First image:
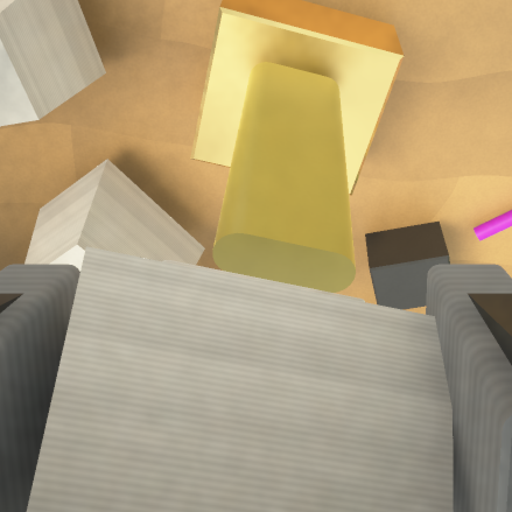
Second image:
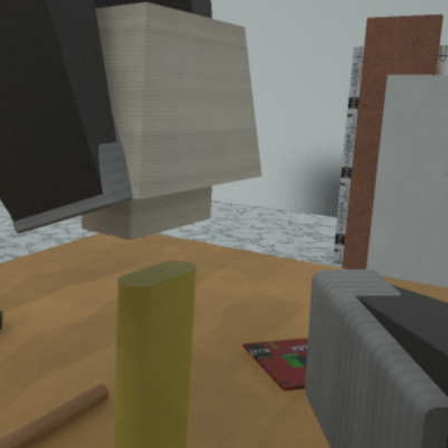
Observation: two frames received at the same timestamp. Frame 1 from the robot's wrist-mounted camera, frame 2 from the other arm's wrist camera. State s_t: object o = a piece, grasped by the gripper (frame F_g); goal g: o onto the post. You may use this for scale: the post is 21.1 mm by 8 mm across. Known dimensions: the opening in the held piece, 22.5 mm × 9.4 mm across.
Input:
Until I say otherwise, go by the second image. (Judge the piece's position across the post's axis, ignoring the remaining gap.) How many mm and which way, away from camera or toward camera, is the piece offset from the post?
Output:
3 mm toward the camera.

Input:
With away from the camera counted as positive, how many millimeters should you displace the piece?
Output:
3 mm

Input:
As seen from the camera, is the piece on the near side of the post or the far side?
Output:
near

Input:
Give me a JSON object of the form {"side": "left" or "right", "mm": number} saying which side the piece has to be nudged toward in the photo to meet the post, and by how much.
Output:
{"side": "right", "mm": 2}
